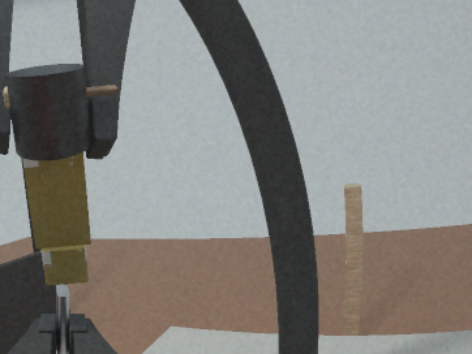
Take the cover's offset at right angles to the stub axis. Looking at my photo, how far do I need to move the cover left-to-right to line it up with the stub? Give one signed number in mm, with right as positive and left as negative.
-1.7 mm

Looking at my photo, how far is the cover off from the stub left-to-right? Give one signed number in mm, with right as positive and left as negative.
+1.7 mm

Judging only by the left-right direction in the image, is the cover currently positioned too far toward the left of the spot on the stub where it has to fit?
No

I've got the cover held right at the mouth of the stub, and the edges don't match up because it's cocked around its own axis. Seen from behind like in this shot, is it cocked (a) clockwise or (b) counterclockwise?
a

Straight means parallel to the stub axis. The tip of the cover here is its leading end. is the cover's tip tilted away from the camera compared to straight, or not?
yes

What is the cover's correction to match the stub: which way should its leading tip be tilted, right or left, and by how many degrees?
Left, 6 degrees

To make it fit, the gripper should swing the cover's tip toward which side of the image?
Left

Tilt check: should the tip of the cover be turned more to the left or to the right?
left

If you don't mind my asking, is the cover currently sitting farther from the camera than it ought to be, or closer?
farther

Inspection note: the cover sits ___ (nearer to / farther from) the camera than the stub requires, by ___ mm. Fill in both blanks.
Farther from, 6.1 mm

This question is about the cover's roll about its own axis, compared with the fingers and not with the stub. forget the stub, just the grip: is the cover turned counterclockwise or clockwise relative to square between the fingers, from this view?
clockwise

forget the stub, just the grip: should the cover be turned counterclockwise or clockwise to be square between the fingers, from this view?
counterclockwise
